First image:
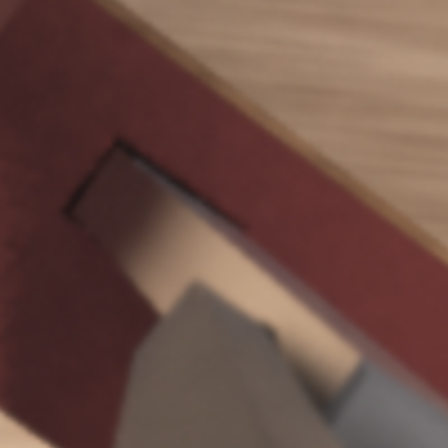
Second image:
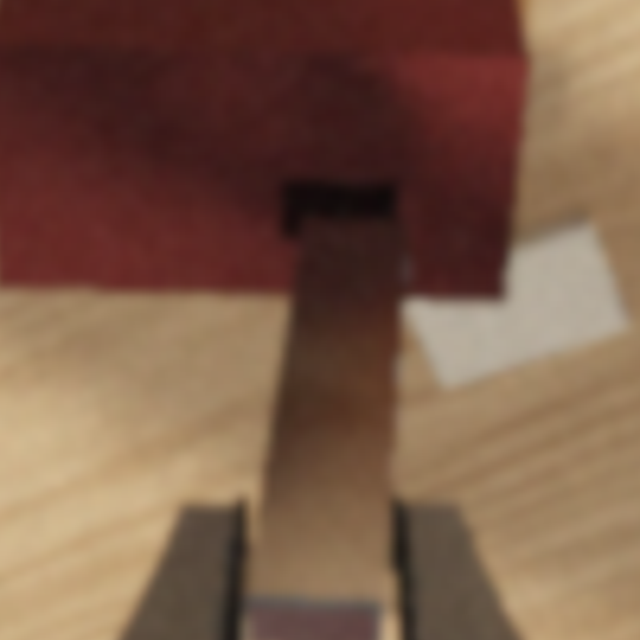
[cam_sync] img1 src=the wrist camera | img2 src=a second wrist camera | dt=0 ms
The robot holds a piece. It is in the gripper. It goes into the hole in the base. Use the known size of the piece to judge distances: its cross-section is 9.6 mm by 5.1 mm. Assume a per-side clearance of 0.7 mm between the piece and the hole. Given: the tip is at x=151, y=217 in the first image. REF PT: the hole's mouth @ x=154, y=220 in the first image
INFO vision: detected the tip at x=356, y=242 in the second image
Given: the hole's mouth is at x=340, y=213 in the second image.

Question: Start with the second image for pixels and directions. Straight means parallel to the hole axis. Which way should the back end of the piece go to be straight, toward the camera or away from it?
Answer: Away from the camera, by 2°.

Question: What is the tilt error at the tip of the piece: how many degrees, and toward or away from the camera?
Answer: 2° away from the camera

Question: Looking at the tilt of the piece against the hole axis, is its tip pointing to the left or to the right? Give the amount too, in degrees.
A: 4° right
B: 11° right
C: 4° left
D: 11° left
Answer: A

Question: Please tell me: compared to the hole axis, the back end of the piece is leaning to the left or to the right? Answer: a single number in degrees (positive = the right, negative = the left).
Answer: -4

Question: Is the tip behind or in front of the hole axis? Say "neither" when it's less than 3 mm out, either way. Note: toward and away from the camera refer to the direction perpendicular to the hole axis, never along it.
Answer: neither

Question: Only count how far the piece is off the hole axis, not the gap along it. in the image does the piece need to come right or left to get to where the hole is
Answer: left

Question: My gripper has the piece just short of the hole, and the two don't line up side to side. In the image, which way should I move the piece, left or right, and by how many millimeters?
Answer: Left, 1.4 mm

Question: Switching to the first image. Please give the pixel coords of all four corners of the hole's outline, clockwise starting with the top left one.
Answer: x=118, y=135, x=245, y=228, x=189, y=305, x=62, y=212

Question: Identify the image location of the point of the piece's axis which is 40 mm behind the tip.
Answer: x=330, y=386

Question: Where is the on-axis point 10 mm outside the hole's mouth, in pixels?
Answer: x=183, y=242

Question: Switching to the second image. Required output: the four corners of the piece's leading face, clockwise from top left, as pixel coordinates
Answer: x=308, y=220, x=404, y=224, x=403, y=263, x=309, y=260

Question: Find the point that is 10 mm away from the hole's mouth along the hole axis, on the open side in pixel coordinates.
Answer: x=341, y=271

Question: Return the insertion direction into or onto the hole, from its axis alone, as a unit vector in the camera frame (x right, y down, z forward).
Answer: [0.01, -0.62, 0.79]

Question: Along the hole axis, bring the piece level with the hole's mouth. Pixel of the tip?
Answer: x=356, y=214

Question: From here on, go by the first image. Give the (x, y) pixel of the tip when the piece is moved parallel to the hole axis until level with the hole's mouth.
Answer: x=138, y=207
